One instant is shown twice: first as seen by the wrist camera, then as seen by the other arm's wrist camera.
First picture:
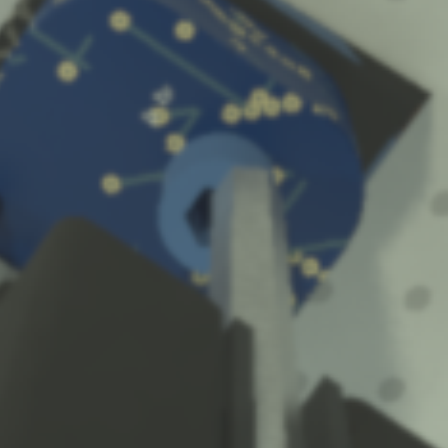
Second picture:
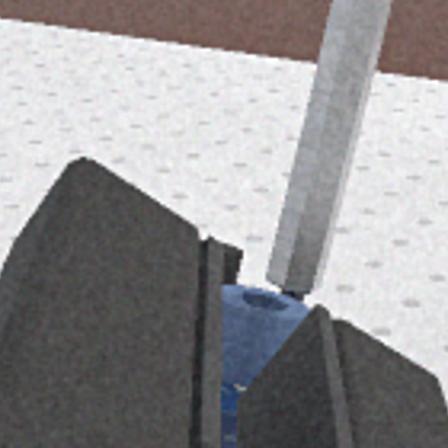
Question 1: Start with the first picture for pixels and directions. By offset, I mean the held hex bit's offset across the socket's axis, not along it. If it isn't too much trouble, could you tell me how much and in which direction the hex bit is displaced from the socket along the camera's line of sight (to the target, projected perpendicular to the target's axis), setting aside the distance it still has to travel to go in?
3.5 mm toward the camera
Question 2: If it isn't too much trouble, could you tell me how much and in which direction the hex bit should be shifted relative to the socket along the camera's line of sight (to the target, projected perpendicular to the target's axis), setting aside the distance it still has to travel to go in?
3.5 mm away from the camera
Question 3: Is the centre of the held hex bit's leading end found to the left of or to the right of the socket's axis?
right
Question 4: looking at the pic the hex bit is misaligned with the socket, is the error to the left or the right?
to the right
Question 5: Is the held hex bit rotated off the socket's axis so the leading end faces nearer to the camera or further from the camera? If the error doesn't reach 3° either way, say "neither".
neither
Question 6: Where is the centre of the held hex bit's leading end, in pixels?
(247, 195)
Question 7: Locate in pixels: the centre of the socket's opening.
(218, 218)
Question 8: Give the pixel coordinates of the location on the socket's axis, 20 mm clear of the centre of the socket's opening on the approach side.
(215, 302)
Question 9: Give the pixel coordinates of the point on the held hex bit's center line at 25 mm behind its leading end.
(250, 303)
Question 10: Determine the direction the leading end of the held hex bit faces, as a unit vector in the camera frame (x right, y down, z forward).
[0.00, -0.21, 0.98]
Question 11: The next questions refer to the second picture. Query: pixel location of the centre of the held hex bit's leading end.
(292, 286)
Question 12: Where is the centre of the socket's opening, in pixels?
(262, 301)
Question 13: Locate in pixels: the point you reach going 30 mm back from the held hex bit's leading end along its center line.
(357, 22)
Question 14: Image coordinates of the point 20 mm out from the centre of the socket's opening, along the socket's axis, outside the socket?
(304, 132)
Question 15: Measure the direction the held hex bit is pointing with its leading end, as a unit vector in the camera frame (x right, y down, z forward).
[-0.23, 0.97, 0.02]
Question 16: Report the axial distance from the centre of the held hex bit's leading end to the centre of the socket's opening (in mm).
3.4 mm
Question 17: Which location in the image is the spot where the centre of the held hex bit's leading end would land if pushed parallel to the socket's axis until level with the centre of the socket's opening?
(284, 314)
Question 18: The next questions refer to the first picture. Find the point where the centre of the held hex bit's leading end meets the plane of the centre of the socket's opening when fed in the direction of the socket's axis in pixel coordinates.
(247, 183)
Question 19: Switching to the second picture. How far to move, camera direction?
3.4 mm away from the camera.
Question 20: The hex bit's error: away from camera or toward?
Toward the camera.
